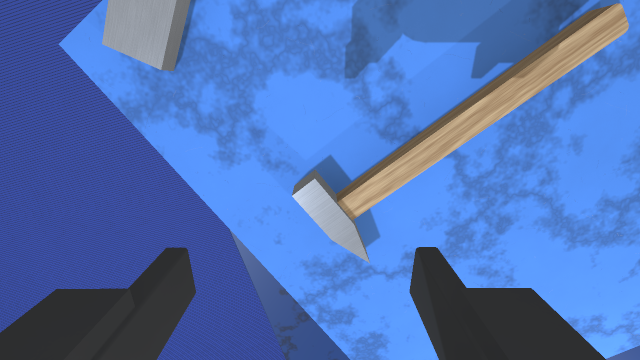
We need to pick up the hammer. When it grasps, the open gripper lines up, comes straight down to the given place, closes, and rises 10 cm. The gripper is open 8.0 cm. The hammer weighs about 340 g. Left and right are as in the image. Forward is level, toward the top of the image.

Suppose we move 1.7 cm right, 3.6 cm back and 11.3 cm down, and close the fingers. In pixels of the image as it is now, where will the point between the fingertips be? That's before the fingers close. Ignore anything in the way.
[332, 214]

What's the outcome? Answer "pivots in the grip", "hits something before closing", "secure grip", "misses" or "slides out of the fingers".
secure grip

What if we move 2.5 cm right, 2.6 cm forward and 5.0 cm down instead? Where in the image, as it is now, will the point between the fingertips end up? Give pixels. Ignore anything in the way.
[354, 163]

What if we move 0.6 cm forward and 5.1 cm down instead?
[307, 198]
